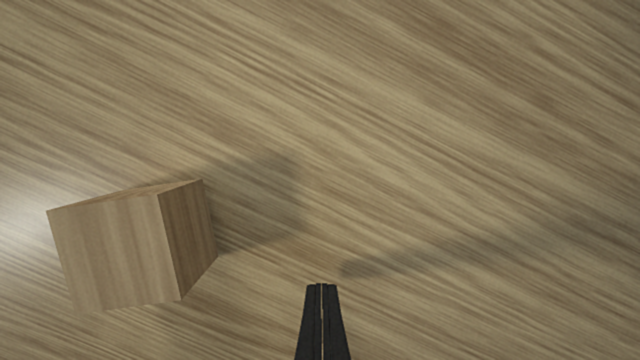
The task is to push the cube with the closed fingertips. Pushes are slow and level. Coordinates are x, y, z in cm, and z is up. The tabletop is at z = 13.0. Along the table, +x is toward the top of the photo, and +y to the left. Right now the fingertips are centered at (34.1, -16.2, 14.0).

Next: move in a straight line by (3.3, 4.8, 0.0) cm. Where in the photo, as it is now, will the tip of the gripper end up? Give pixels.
(174, 196)

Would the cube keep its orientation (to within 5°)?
No
